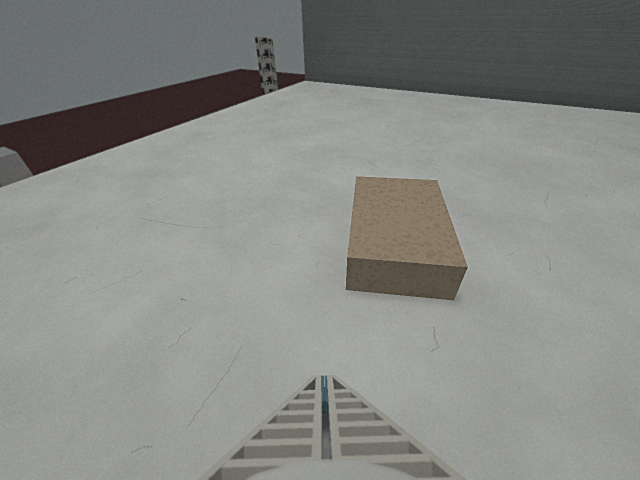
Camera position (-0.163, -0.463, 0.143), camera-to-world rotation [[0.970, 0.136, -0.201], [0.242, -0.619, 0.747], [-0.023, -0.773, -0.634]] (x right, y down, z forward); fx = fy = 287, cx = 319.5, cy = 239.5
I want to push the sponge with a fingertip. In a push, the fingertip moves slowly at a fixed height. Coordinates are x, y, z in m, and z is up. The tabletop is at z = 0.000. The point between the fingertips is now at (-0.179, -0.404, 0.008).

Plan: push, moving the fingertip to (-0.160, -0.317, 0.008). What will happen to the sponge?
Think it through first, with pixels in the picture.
The push goes from (324, 380) to (381, 261).
In the picture, it goes mostly up.
The center of mass is at (396, 228). Projected to the push's height, it's at (395, 234).
The push's line passes through the center of mass.
Pushing up, through the center of mass, slides it with almost no turn.
Answer: It slides along with almost no turn.
